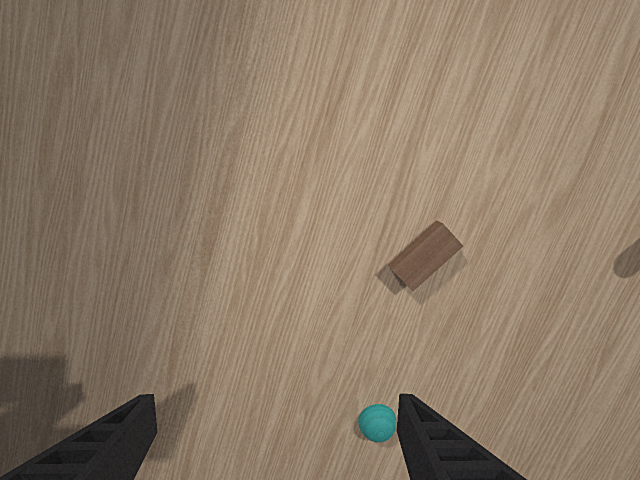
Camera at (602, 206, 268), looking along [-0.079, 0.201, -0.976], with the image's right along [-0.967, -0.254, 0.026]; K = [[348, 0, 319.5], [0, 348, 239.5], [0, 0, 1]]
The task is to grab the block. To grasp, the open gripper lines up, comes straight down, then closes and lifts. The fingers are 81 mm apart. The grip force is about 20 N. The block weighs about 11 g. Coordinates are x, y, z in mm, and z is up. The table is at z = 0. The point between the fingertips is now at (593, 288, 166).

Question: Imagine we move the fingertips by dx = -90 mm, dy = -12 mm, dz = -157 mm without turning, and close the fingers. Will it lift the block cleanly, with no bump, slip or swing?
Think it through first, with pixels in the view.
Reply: Open fingertips: (360, 283) and (462, 284)
Their height above the table: 8 mm
Way in: clear.
The fingers overlap it by 6 mm from their tips.
They meet a corner or a slope.
That's too steep for friction to hold.
Answer: No
